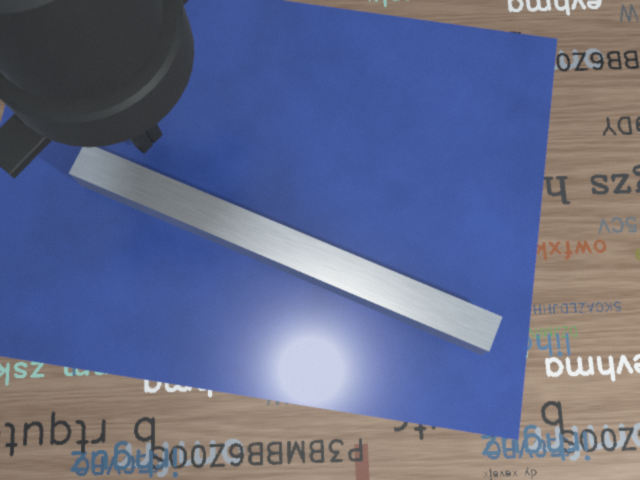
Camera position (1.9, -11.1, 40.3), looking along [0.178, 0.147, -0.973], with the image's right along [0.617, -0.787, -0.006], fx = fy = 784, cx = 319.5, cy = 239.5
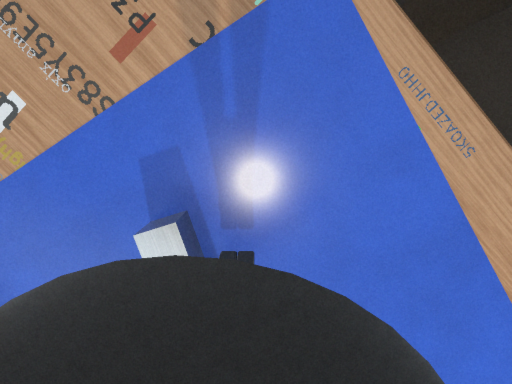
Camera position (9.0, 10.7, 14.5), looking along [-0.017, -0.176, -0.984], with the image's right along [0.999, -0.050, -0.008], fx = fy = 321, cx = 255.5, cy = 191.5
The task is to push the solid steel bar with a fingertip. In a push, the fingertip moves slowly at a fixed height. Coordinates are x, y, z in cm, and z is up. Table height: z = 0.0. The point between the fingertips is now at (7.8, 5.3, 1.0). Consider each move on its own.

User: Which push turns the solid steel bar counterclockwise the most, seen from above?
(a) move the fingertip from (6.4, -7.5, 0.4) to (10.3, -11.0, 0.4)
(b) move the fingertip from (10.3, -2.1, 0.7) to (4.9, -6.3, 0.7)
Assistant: (a)

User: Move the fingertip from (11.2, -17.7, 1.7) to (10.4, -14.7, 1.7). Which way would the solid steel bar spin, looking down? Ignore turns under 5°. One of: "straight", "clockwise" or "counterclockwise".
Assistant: straight

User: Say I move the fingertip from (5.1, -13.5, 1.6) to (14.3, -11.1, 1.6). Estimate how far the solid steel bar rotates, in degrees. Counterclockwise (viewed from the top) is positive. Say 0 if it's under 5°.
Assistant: 25

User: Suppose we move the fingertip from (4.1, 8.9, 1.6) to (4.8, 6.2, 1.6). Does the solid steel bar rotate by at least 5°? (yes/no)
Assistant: no
